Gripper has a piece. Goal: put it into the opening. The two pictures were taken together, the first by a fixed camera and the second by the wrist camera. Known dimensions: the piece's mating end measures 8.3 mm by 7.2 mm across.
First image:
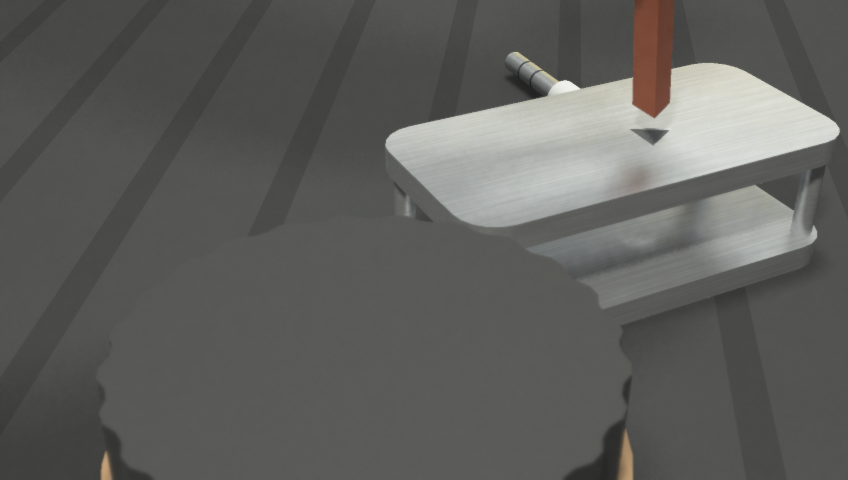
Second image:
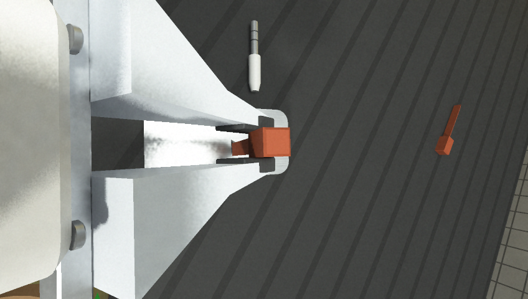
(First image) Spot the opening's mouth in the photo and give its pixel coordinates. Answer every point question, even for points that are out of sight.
(650, 133)
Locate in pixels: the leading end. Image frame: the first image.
(652, 109)
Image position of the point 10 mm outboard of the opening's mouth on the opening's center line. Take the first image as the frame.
(655, 93)
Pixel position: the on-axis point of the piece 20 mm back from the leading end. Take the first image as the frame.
(655, 24)
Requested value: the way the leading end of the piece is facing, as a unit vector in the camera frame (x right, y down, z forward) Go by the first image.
[0.07, 0.84, 0.54]
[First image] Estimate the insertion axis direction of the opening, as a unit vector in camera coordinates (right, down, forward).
[-0.01, 0.85, 0.53]
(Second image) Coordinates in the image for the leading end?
(235, 149)
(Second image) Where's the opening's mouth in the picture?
(235, 146)
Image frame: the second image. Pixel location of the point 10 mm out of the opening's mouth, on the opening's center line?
(239, 146)
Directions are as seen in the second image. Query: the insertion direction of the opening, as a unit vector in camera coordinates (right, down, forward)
[-0.40, 0.02, 0.91]
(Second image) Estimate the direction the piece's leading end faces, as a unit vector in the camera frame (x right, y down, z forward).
[-0.33, 0.04, 0.94]
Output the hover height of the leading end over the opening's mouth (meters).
0.0074 m
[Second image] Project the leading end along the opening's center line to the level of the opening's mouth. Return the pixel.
(232, 149)
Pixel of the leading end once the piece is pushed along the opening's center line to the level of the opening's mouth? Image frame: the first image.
(648, 139)
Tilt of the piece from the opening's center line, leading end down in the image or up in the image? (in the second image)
Down
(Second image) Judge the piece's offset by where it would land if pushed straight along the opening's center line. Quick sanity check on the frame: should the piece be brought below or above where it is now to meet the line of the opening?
Above
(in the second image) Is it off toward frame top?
No
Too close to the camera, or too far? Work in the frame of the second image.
Too close.
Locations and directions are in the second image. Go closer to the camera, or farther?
Farther.
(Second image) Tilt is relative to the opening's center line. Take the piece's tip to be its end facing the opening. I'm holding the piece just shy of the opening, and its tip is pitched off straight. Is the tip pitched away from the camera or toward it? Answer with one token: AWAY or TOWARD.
AWAY
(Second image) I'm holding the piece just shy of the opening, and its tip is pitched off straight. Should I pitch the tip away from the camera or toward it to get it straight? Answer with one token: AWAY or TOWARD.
TOWARD
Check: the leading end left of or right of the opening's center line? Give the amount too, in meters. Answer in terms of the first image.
Left, 0.0003 m
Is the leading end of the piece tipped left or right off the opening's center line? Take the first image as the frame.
Right
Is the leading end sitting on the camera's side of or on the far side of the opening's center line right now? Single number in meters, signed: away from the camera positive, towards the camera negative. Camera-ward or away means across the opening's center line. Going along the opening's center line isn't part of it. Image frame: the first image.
-0.0029
